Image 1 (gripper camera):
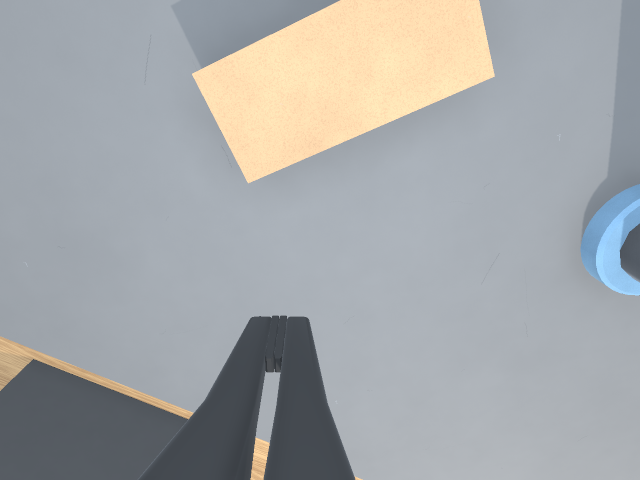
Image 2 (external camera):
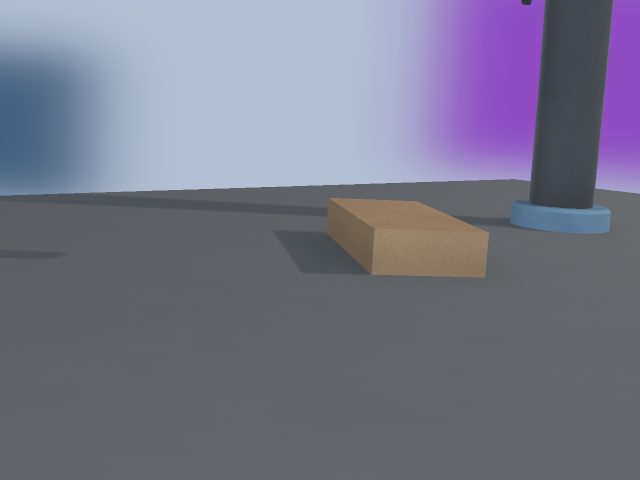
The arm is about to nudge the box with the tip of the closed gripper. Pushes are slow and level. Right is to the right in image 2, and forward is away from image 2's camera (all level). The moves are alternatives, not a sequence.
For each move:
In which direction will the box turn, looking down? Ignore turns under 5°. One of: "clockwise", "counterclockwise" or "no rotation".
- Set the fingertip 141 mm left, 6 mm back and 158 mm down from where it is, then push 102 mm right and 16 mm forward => counterclockwise
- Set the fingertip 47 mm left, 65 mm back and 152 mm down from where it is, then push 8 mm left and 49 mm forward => no rotation
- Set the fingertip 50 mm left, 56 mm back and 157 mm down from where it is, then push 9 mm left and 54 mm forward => no rotation
